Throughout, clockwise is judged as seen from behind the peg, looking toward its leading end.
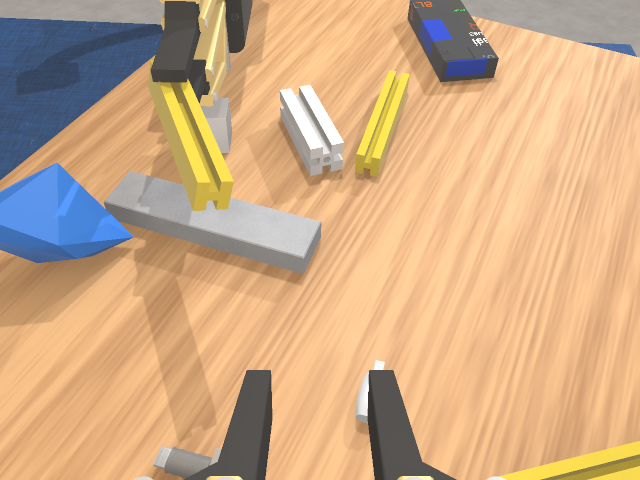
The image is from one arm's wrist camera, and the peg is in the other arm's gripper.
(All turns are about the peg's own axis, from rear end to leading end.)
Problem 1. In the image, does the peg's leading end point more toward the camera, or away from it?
Toward
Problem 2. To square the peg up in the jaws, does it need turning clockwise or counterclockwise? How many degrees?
14 deg clockwise
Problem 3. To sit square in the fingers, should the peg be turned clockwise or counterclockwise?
Clockwise
